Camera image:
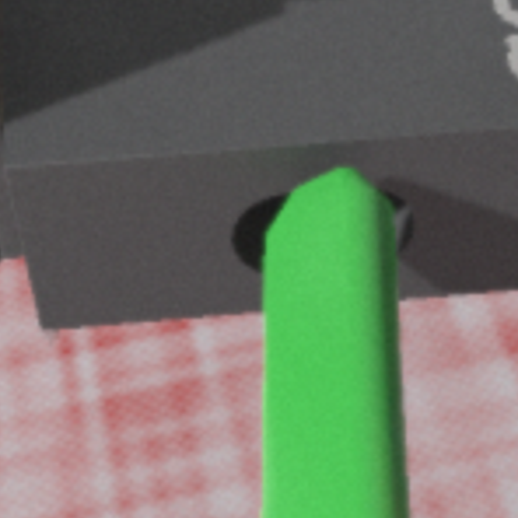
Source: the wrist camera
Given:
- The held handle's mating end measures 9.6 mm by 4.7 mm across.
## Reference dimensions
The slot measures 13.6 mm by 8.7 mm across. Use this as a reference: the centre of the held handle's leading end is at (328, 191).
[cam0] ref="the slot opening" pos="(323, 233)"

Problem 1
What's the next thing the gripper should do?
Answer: Swing the held handle's tail end 5° to the right and 4° away from the viewer, pivoting on its leading end. Turn it 30° clockwise, as seen from its tail end. Shift the held handle 5.9 mm away from the viewer. Then guide it straight in.
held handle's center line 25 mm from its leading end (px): (334, 459)
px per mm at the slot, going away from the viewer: 9.6
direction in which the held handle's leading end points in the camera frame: [-0.02, -0.78, 0.62]
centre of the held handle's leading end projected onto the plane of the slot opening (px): (325, 174)
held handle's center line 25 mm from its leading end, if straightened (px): (370, 472)
